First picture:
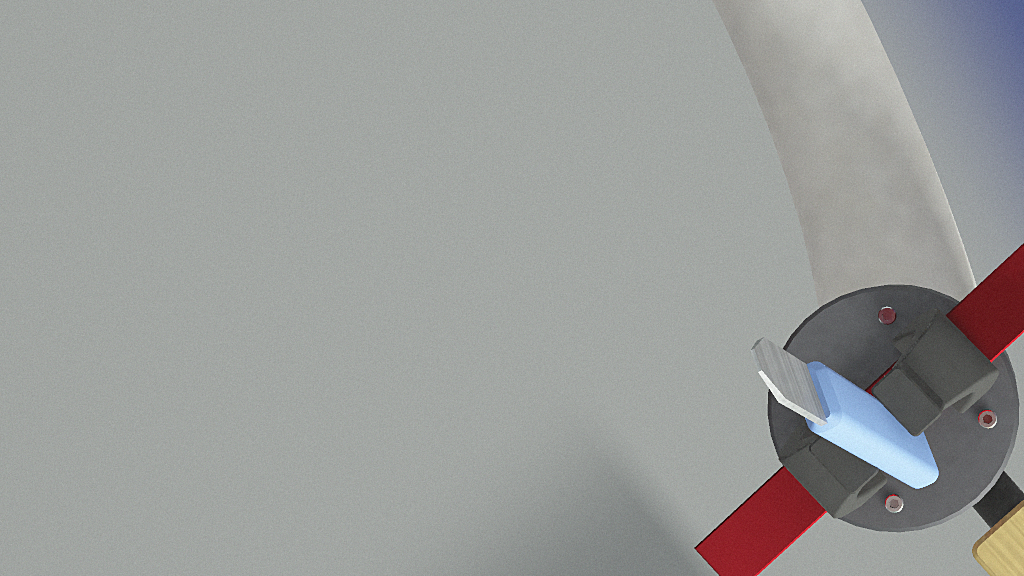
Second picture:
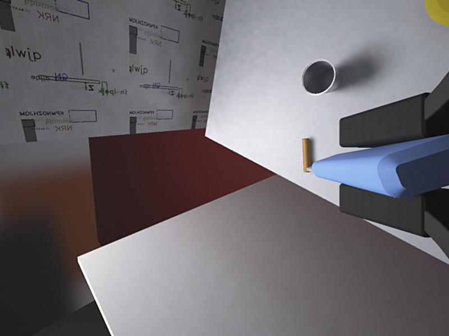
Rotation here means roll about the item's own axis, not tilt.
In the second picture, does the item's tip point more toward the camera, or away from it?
away
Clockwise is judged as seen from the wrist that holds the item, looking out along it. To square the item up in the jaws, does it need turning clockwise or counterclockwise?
clockwise
